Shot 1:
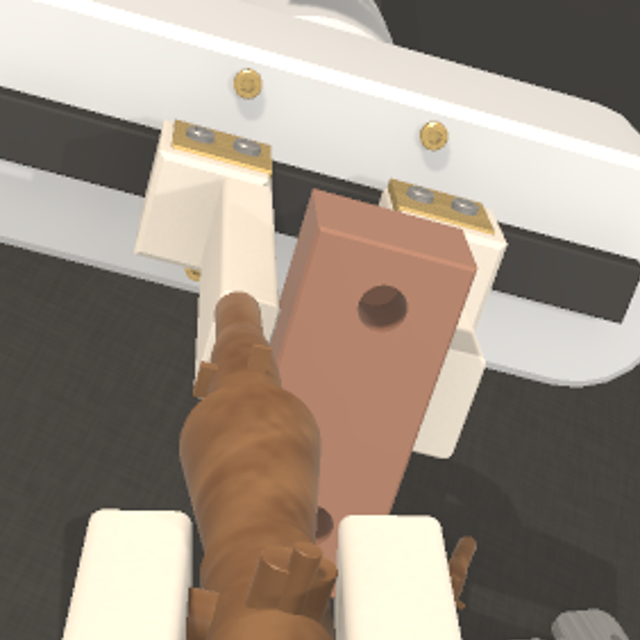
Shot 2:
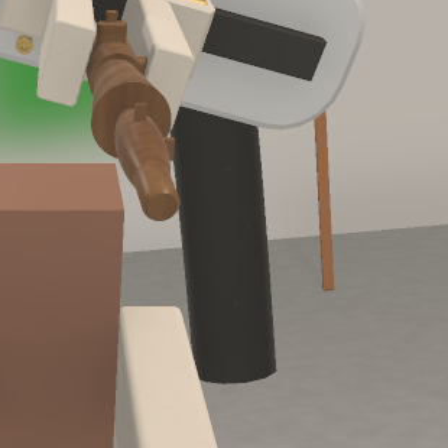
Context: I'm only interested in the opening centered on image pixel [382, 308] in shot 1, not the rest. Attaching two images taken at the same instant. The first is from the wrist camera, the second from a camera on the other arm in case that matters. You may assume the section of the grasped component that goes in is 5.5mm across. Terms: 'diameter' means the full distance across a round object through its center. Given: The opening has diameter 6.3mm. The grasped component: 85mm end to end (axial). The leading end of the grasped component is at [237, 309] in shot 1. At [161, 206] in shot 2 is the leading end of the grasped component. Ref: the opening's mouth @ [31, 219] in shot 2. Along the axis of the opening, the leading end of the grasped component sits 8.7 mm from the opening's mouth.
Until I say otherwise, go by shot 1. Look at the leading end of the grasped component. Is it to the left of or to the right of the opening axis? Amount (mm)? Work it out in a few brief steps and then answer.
Tip at [237, 309], opening at [382, 308]
Gap along the axis ≈ 8.7 mm
Pushed straight in, it lands at [237, 284]
Its miss has a component of 141.8 px left
Scale that way ≈ 8.02 px/mm
Offset = 141.8 / 8.02 = 17.7 mm
Answer: 17.7 mm left
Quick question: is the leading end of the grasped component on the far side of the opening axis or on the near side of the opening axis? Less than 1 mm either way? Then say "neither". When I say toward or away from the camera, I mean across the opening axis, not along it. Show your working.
Shot 1: tip at [237, 309], opening at [382, 308]
Shot 2: tip at [161, 206], opening at [31, 219]
Let g be the gap along the axis, d the offset away from shot 1's camera, and s the offset to the right in shot 1
s ≈ -17.7 mm
In shot 1 it looks -3.9 mm out along the axis: 0.36 g + 0.92 d + 0.11 s = -3.9
In shot 2 it looks 2.1 mm out along the axis: 0.39 g - 0.86 d + 0.34 s = 2.1
Solving: g = 8.7 mm, d = -5.5 mm
Answer: near side
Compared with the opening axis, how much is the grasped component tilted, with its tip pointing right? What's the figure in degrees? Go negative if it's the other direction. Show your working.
Tip at [237, 309]
50 mm back along its center line: [255, 505]
If it were straight, that would be at [236, 505]
The difference has a component of 19.1 px right
At about 10.88 px/mm, that's 19.1 / 10.88 = 1.8 mm
Its back end leans asin(1.8 / 50) = 2° that way, so its tip points left
Answer: -2
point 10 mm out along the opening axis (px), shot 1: [389, 338]
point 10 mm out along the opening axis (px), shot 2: [31, 191]
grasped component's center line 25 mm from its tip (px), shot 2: [140, 146]
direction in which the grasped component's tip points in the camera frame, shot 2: [0.03, 0.50, -0.87]
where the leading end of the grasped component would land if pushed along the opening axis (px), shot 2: [168, 231]
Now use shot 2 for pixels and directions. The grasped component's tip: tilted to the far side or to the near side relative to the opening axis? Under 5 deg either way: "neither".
neither
